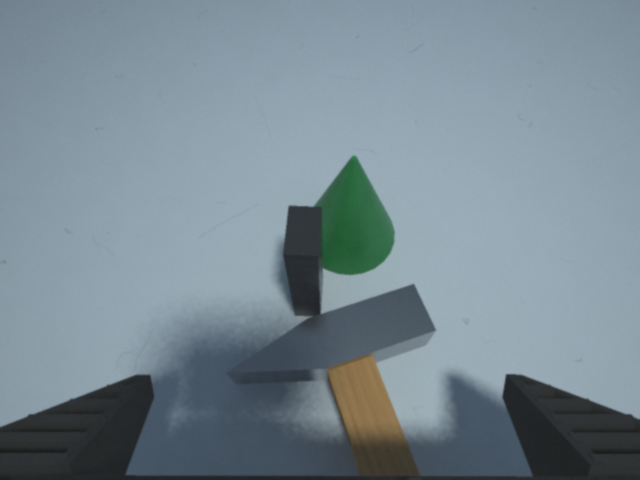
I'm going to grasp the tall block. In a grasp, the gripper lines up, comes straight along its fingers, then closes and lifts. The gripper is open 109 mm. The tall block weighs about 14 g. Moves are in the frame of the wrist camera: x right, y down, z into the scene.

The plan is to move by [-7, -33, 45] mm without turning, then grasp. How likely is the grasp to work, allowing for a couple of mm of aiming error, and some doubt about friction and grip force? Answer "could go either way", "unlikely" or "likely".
likely

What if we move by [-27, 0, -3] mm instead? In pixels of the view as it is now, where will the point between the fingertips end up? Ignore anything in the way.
[240, 389]

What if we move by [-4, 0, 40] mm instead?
[315, 352]

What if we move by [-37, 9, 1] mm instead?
[208, 414]

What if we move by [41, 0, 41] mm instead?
[426, 352]

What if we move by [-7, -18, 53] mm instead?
[309, 303]

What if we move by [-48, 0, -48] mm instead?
[93, 465]

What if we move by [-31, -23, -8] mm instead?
[219, 315]
